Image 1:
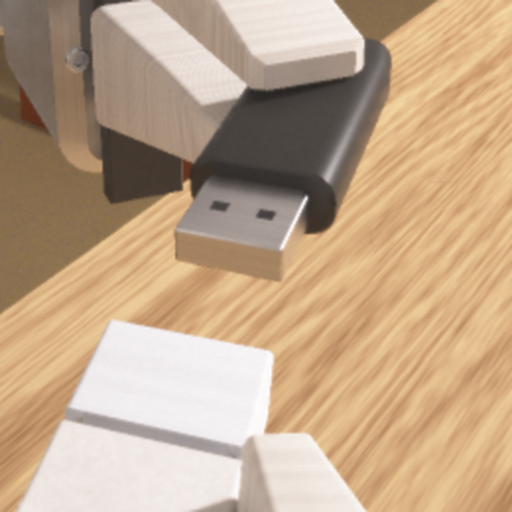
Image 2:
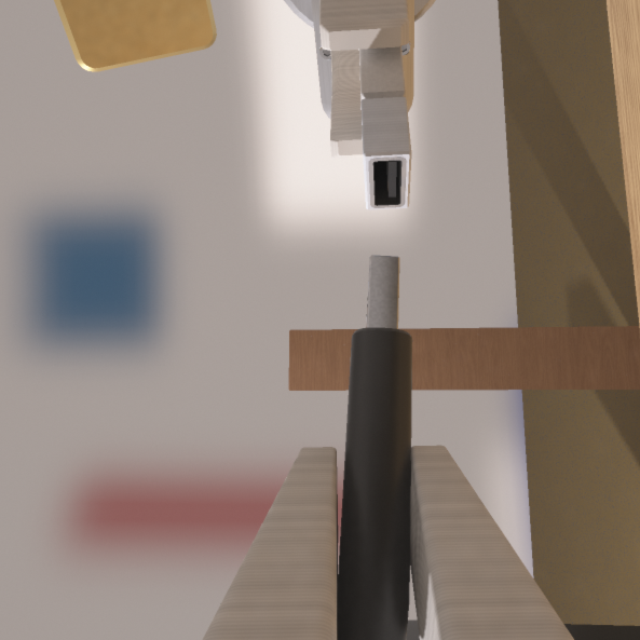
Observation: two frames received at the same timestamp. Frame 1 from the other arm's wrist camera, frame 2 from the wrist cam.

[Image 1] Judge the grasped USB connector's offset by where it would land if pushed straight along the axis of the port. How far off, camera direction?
2 mm too close to the camera.

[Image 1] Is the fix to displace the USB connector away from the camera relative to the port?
Yes

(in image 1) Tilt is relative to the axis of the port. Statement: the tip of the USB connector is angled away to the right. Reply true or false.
false

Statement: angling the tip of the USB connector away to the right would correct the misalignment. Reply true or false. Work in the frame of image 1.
true

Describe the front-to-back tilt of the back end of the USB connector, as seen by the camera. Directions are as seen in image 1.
Leaning toward the camera
